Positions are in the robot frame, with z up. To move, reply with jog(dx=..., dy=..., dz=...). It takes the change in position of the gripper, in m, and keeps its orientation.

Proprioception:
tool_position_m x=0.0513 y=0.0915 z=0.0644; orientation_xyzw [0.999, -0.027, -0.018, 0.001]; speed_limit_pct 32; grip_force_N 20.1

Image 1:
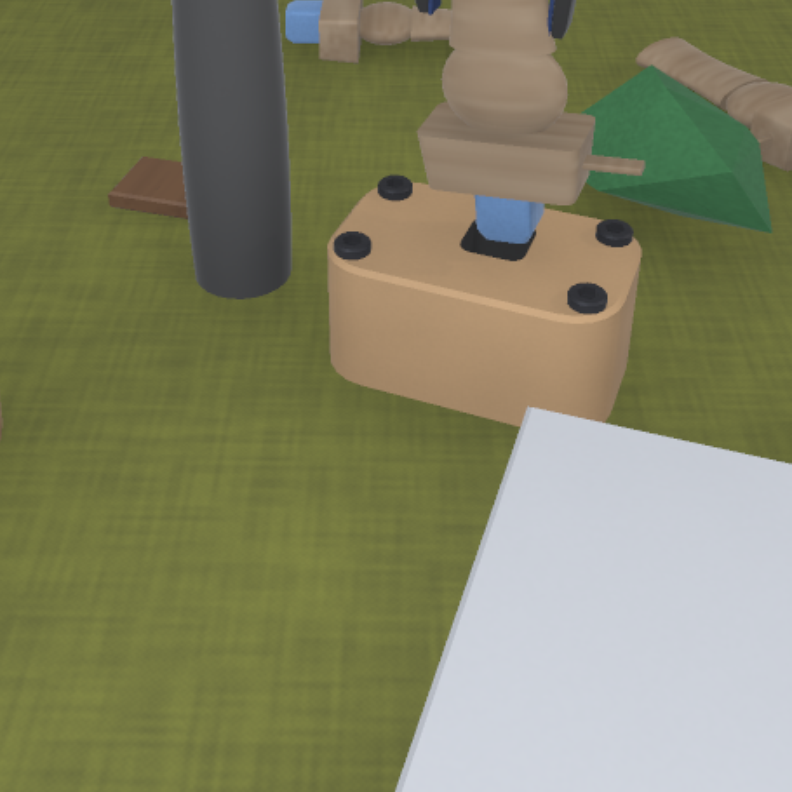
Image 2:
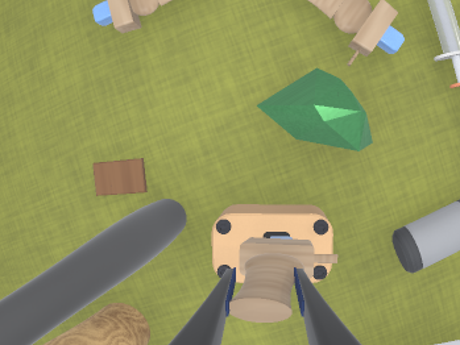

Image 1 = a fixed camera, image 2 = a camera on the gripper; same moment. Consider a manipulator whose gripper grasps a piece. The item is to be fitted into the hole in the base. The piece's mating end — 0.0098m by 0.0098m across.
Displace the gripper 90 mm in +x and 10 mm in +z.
jog(dx=0.0900, dy=0.0000, dz=0.0100)
